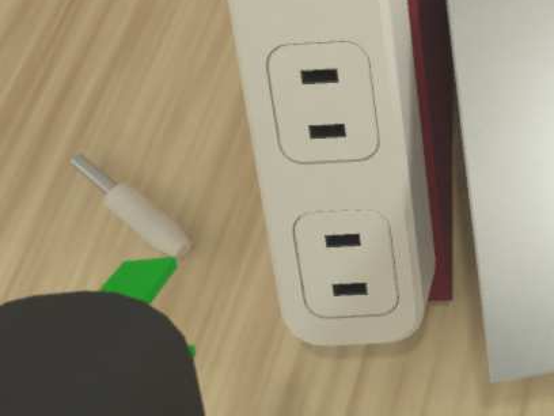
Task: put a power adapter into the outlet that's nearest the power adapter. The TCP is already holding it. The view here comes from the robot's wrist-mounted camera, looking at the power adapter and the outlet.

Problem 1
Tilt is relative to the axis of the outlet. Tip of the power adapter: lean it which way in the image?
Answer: Right
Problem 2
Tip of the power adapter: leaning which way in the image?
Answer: Left
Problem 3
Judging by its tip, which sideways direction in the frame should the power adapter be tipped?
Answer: Right
